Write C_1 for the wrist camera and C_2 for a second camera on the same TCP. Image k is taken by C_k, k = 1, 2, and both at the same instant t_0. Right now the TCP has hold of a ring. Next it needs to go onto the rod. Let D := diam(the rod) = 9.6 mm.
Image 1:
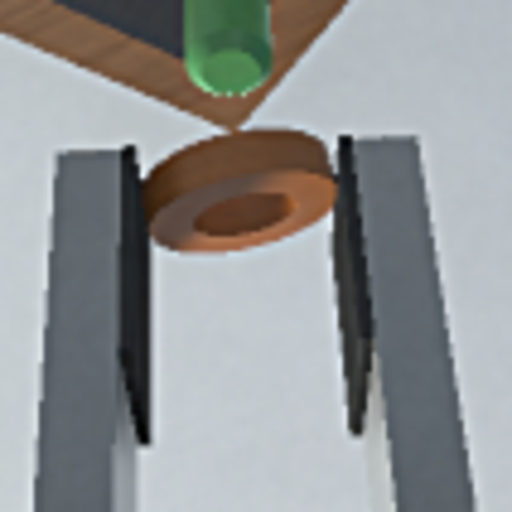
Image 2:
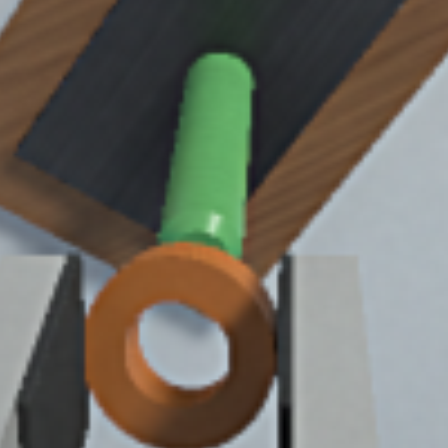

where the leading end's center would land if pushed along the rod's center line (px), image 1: (230, 77)
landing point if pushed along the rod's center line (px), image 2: (199, 249)
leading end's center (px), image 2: (188, 336)
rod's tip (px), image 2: (199, 255)
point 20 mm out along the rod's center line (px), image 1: (236, 208)
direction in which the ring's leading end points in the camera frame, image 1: [-0.21, -0.90, 0.38]
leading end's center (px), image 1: (235, 172)
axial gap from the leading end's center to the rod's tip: 14.4 mm
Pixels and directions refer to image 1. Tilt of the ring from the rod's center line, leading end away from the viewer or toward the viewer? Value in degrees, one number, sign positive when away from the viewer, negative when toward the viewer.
-20
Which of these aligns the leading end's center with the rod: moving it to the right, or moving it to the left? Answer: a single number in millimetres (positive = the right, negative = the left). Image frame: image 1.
0.0
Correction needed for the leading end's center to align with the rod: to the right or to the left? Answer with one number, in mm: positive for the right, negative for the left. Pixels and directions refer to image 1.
0.0
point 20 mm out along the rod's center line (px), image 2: (184, 382)
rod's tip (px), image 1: (230, 72)
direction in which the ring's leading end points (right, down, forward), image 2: [0.16, -0.04, 0.99]
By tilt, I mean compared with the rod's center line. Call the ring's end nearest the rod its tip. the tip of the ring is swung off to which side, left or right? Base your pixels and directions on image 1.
left
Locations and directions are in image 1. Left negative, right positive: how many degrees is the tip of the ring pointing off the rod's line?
-9°
